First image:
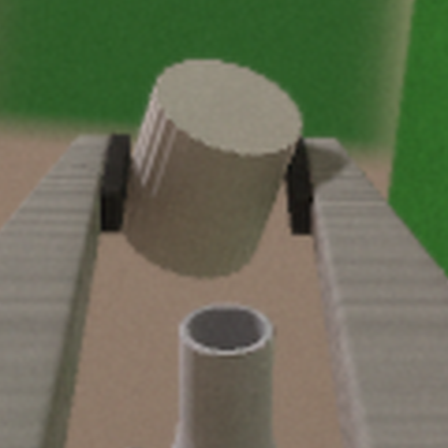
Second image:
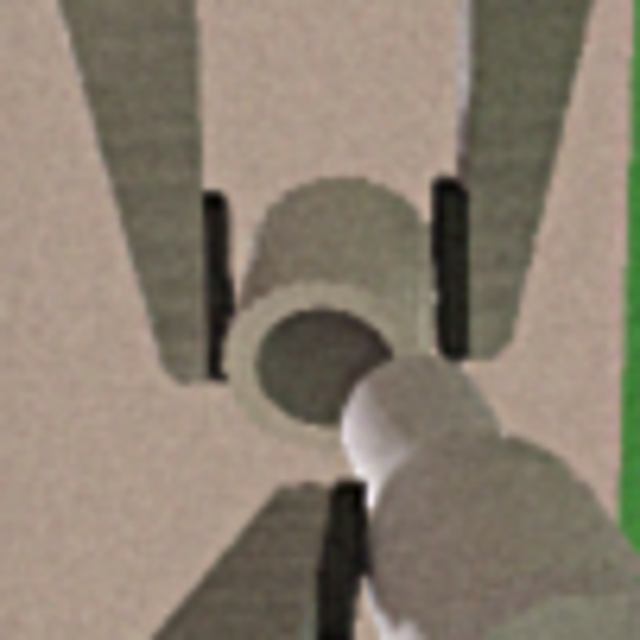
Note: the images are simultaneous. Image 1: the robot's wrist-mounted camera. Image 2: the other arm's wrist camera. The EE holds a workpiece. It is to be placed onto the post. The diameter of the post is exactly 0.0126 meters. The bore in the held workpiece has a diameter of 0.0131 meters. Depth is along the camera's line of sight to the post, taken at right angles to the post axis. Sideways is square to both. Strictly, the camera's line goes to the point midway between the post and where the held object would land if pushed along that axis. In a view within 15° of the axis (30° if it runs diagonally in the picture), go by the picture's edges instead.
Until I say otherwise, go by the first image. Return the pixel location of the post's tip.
(226, 328)
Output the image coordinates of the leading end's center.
(187, 225)
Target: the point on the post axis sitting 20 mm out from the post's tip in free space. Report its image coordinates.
(228, 189)
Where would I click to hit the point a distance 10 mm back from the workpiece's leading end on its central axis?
(207, 166)
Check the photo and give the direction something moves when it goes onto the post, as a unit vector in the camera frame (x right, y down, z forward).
[-0.01, 0.97, 0.26]
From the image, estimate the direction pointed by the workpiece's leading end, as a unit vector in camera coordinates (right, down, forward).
[-0.27, 0.85, 0.45]
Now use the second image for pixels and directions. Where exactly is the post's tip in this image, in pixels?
(414, 422)
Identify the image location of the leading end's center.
(325, 368)
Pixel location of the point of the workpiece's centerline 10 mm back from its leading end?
(336, 310)
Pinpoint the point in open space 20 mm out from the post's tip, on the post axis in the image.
(371, 342)
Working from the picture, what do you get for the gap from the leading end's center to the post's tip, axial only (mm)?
14.8
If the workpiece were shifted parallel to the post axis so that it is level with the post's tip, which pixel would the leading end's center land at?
(353, 429)
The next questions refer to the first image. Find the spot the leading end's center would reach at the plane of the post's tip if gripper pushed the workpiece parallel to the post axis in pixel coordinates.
(186, 327)
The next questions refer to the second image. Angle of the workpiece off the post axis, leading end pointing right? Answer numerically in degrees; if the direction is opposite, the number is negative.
-19.0
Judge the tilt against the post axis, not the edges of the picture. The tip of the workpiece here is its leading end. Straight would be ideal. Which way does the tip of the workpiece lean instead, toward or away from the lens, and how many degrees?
Away from the lens, 5.5°
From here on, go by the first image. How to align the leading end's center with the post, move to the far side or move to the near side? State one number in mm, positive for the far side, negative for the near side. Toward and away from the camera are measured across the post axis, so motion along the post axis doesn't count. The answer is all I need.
-0.1
